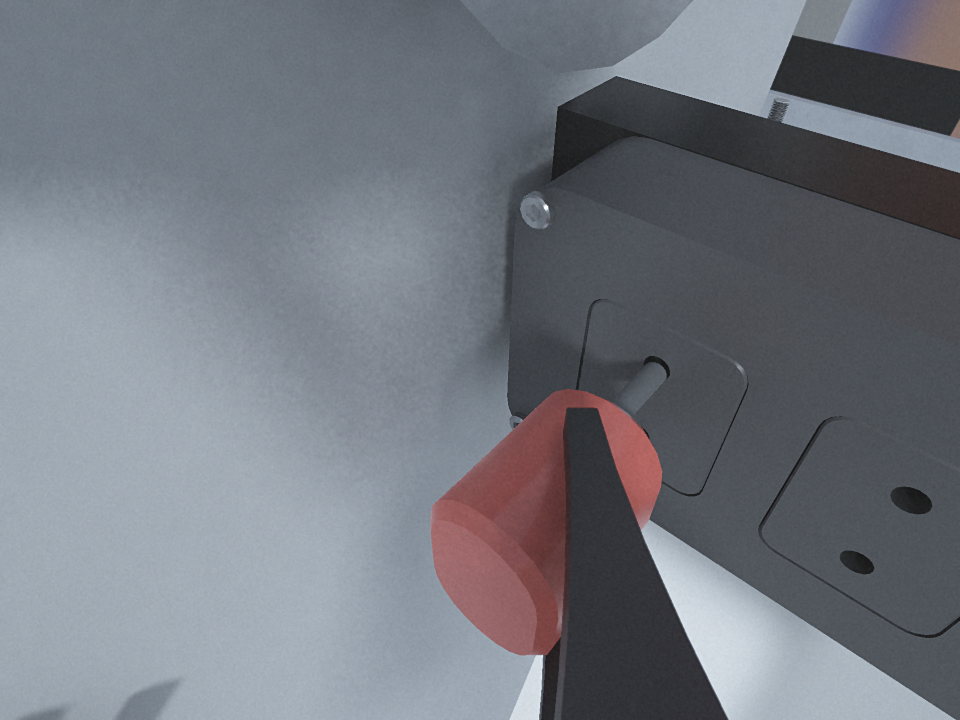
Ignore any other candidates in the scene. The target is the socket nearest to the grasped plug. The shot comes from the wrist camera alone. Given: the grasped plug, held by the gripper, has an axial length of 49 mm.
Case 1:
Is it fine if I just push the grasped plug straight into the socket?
Yes. It's lined up and straight, so push it straight in.

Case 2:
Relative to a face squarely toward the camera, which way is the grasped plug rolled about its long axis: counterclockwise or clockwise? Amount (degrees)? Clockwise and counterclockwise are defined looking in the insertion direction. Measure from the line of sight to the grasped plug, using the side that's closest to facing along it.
17° counterclockwise

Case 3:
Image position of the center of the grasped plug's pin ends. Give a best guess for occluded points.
(646, 405)

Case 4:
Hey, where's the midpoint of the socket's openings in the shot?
(646, 403)

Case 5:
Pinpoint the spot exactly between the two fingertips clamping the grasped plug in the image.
(566, 489)

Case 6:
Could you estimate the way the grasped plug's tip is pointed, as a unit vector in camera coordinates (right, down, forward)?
[0.65, -0.53, 0.54]

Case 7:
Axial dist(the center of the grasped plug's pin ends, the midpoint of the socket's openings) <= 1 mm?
Yes

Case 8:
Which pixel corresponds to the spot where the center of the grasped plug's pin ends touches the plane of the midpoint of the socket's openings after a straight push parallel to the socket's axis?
(647, 404)

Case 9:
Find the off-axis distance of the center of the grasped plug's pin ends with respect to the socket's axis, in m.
0.000
